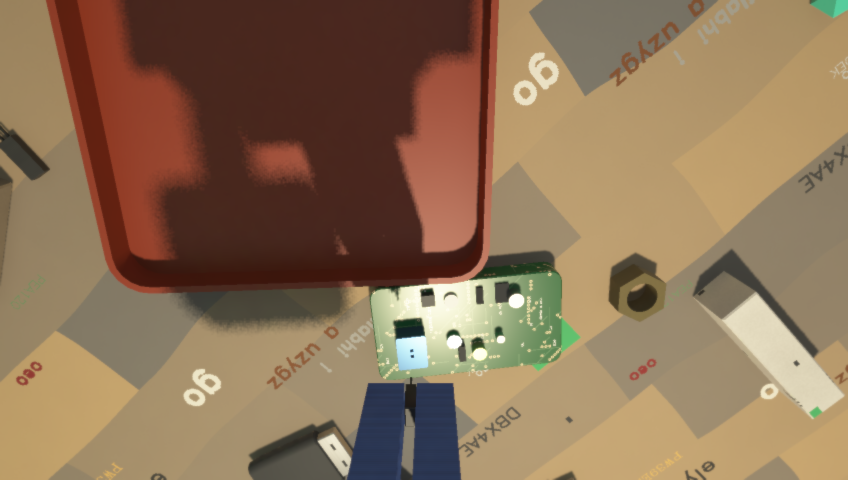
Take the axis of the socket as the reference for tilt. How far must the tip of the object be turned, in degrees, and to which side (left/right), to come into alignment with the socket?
2 degrees, left
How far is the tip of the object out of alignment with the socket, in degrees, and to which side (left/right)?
2 degrees, right
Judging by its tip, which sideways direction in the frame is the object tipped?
Right
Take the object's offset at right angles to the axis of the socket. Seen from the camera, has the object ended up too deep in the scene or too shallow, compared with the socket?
Too shallow
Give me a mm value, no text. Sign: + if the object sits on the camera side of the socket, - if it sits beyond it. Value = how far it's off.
4.8
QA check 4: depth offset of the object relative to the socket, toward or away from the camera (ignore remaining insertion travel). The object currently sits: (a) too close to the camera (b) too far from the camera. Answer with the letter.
a
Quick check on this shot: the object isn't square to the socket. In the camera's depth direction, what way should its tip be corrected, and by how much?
Toward the camera, 9°
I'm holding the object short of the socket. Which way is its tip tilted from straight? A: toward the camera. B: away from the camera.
B
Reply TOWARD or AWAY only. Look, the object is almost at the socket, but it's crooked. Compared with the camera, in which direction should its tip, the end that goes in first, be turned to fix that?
TOWARD
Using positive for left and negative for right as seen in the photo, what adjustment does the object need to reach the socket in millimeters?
-1.0 mm
